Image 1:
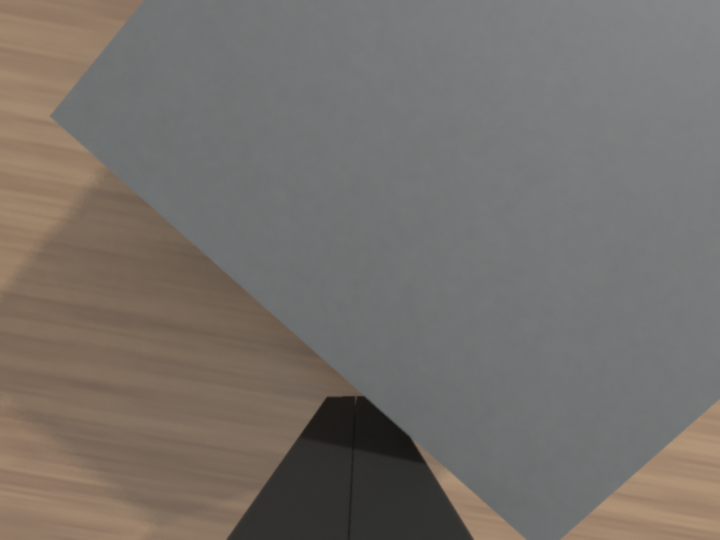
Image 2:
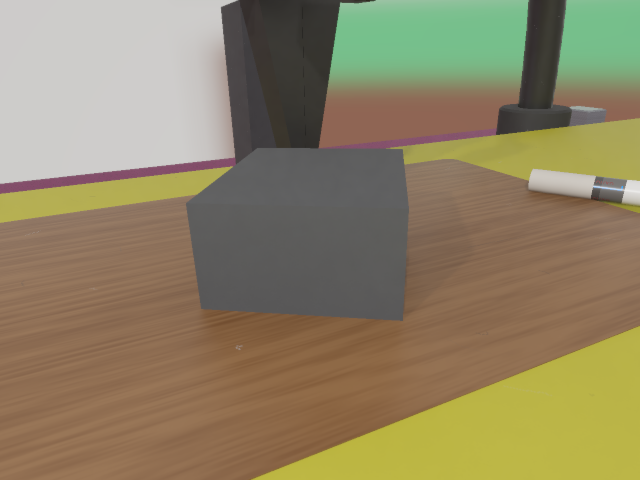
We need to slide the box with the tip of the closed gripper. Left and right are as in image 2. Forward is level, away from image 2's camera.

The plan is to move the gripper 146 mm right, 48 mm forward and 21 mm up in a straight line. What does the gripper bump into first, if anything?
Nothing
